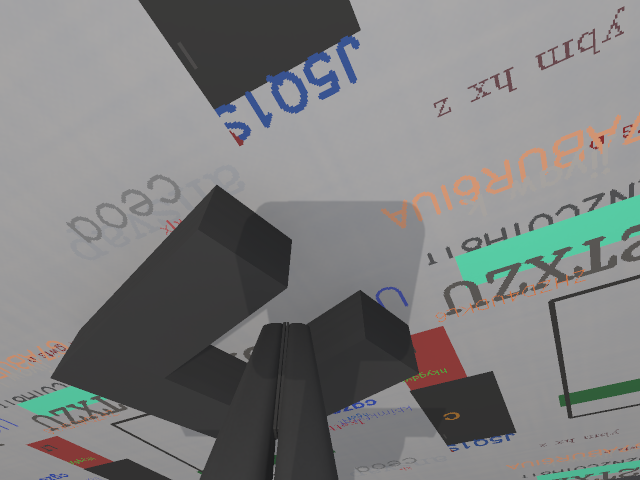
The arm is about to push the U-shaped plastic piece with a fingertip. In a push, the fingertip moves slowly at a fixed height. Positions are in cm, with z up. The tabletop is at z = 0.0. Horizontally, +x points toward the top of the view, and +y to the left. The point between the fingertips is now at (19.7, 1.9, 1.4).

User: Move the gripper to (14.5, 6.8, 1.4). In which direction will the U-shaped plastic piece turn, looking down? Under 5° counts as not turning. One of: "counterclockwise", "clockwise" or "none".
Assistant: none
